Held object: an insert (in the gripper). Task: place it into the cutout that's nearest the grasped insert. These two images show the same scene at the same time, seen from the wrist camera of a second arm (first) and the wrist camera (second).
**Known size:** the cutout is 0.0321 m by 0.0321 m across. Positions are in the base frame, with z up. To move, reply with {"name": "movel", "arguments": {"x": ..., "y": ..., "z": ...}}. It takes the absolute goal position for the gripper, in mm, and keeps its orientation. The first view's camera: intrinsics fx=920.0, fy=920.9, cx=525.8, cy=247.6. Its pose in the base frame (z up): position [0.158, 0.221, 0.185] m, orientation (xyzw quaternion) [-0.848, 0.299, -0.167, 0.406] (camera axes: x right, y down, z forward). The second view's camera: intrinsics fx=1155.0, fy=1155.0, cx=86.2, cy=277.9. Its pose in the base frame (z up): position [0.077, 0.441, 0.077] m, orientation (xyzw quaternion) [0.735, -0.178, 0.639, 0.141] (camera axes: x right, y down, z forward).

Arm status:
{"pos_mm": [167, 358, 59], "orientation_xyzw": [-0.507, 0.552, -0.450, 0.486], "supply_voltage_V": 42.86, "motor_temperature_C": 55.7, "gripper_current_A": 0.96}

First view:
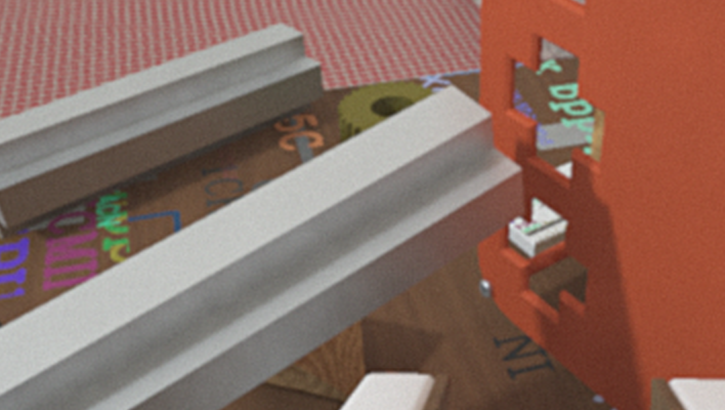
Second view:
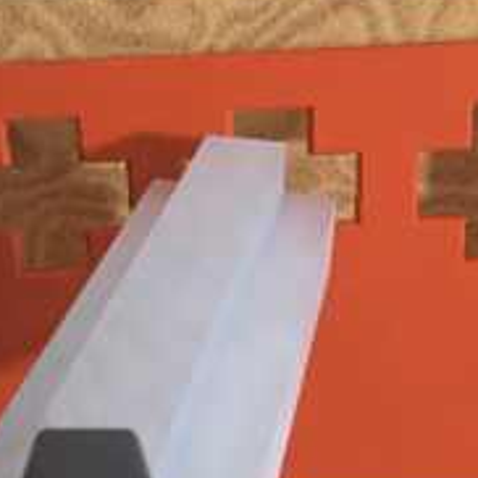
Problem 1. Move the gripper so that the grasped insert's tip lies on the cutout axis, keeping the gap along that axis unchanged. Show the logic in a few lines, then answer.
Now at [167, 358, 59]
Move by [0, -2, 5]
x: 167 + 0 = 167
y: 358 - 2 = 356
z: 59 + 5 = 64
So: {"name": "movel", "arguments": {"x": 167, "y": 356, "z": 64}}
